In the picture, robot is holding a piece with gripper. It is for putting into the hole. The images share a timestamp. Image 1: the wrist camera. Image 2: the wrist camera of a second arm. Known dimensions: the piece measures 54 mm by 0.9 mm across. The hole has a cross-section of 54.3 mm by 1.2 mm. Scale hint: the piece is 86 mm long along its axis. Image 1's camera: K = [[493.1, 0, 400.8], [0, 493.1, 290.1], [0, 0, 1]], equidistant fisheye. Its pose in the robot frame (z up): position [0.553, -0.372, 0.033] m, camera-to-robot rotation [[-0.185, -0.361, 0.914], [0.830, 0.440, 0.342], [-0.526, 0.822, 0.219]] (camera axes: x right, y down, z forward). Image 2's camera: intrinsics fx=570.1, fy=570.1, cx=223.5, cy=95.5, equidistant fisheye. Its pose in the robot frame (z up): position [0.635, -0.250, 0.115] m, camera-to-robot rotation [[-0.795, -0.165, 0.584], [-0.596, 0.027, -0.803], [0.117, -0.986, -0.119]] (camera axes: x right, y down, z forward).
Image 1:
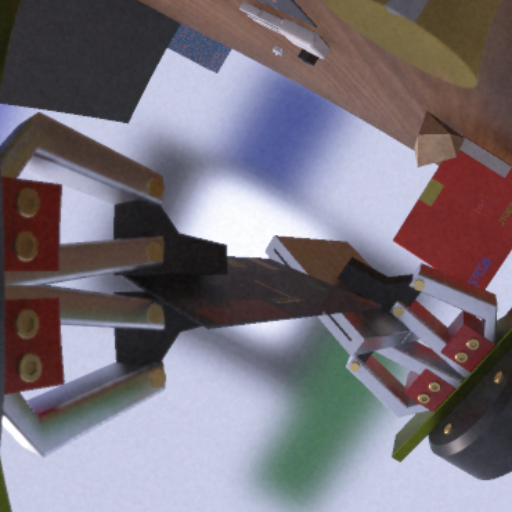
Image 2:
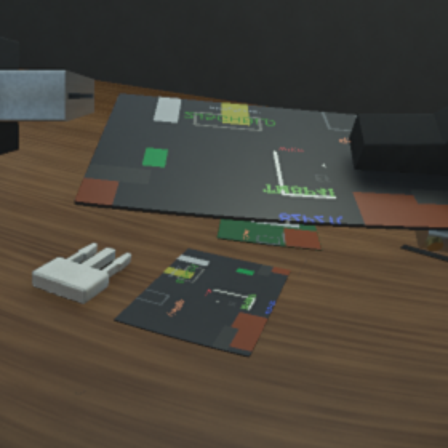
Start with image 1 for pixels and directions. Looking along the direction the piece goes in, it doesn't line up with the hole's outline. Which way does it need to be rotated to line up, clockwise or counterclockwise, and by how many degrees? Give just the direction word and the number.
clockwise 22
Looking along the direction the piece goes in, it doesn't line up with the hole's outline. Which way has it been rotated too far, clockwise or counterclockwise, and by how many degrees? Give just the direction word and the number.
counterclockwise 22
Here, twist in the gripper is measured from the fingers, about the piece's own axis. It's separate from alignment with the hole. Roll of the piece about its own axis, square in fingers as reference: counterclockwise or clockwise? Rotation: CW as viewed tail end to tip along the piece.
Clockwise
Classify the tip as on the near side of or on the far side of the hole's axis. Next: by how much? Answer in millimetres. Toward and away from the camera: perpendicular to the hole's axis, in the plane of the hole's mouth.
9.8 mm to the near side
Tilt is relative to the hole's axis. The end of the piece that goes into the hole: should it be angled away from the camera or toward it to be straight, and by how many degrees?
Toward the camera, 8°
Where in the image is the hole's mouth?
[310, 292]
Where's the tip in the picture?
[321, 281]
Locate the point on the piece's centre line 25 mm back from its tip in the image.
[282, 281]
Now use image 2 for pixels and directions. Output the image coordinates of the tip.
[100, 138]
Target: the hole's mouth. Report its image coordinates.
[83, 96]
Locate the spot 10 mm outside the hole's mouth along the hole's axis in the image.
[125, 96]
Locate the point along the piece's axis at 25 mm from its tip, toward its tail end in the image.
[210, 149]
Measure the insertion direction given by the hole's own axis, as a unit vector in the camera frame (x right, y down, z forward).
[-0.99, 0.00, -0.14]
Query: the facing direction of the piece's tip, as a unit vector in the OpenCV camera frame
[-0.99, -0.09, -0.05]
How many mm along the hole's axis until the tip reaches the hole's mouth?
4.3 mm
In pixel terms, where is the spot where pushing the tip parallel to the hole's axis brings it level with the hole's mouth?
[81, 138]
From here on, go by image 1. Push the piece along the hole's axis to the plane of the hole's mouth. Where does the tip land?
[328, 281]
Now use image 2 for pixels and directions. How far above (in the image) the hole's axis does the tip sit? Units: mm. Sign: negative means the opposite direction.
-9.8
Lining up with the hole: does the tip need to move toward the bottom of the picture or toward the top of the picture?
Up
